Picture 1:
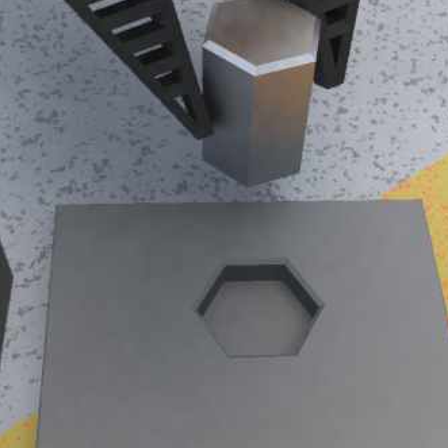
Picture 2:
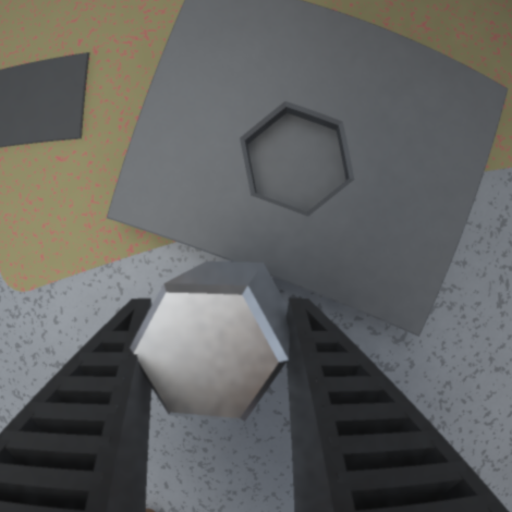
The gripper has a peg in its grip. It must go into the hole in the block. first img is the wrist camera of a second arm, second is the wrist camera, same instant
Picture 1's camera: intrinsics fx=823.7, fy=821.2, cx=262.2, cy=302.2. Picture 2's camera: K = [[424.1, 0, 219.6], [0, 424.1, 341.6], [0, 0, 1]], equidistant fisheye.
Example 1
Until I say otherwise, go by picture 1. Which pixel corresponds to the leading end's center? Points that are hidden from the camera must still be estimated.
(254, 150)
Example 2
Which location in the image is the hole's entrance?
(258, 305)
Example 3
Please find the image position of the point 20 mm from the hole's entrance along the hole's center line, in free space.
(264, 250)
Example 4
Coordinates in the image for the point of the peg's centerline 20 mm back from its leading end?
(259, 82)
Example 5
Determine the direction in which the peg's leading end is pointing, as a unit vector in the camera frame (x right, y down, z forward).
[-0.06, 0.55, 0.84]
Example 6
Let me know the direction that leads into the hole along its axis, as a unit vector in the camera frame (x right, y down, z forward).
[-0.06, 0.54, 0.84]
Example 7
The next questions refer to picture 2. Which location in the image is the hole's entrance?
(297, 157)
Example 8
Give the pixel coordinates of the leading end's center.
(234, 309)
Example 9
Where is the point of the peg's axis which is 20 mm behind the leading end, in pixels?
(219, 332)
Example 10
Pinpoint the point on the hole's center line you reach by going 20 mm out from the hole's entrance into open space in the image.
(298, 141)
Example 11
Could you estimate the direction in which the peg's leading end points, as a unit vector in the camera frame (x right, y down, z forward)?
[0.17, -0.29, 0.94]
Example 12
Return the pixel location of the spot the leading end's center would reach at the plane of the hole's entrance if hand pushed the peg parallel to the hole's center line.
(238, 303)
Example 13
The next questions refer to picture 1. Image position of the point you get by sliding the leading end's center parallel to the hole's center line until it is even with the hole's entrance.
(252, 170)
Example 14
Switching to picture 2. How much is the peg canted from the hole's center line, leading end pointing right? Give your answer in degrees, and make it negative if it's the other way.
0
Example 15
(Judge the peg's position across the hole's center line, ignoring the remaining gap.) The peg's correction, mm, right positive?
13.4 mm
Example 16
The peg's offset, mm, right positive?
-13.4 mm
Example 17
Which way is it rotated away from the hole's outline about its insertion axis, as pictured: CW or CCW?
CCW
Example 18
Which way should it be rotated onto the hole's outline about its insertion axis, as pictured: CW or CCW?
CW
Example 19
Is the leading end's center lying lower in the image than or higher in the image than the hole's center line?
Lower
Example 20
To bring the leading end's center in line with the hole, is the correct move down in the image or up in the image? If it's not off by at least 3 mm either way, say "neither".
Up
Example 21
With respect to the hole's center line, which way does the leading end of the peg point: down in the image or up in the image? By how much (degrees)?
1° up
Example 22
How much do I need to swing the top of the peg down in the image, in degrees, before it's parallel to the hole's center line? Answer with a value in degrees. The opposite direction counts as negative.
-1
